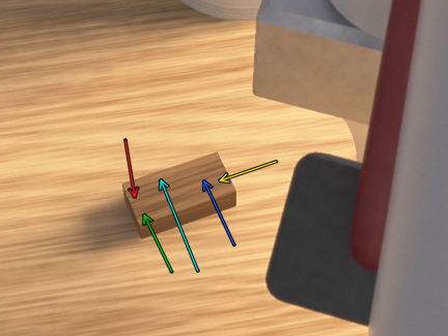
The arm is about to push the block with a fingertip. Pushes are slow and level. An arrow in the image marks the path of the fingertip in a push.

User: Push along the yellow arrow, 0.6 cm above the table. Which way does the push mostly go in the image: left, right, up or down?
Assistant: left

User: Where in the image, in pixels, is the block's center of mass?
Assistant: (179, 195)

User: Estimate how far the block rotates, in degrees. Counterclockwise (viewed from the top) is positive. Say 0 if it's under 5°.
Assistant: 0
